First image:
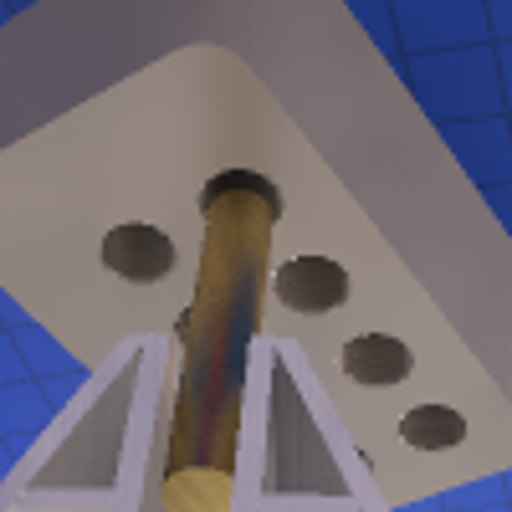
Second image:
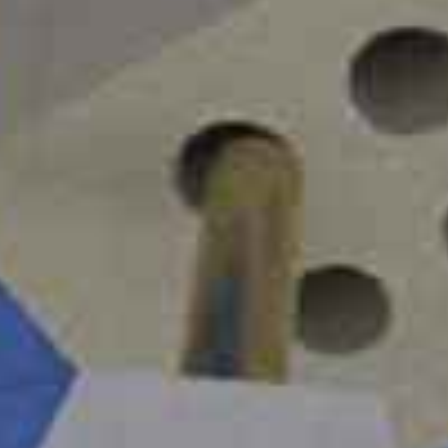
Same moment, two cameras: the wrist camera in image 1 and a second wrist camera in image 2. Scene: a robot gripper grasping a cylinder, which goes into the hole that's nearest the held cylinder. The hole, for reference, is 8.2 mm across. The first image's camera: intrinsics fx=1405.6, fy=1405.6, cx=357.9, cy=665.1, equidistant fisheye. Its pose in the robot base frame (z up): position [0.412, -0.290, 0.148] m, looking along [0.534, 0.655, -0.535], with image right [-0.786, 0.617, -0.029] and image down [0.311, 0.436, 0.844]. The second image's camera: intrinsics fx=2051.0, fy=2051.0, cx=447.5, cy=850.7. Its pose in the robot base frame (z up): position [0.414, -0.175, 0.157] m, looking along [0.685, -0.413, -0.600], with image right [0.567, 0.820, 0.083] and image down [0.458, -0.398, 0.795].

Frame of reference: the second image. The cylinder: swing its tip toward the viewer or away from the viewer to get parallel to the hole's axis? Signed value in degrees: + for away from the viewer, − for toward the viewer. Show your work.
If it were straight, the cylinder would be seen about 35° from end-on
It's seen about 34° from end-on
Its back end leans 35 - 34 = 1° toward the viewer, so its tip points away from the viewer
Answer: -1
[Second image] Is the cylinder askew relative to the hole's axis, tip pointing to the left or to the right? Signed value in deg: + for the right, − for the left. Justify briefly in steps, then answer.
Tip at x=257, y=181
20 mm back along its center line: x=234, y=367
If it were straight, that would be at x=266, y=372
The difference has a component of 32.1 px to the left
At about 15.98 px/mm, that's 32.1 / 15.98 = 2.0 mm
Its back end leans asin(2.0 / 20) = 6° that way, so its tip points to the right
Answer: 6
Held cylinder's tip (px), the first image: x=240, y=216
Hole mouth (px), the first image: x=240, y=202
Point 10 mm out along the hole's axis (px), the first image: x=231, y=265
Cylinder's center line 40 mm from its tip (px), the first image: x=203, y=484
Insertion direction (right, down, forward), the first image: [0.03, -0.84, 0.54]
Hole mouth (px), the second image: x=235, y=176
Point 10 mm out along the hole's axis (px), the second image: x=238, y=267
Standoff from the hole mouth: 0.5 mm
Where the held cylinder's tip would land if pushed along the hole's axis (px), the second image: x=257, y=177
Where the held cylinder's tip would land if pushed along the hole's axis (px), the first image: x=241, y=213
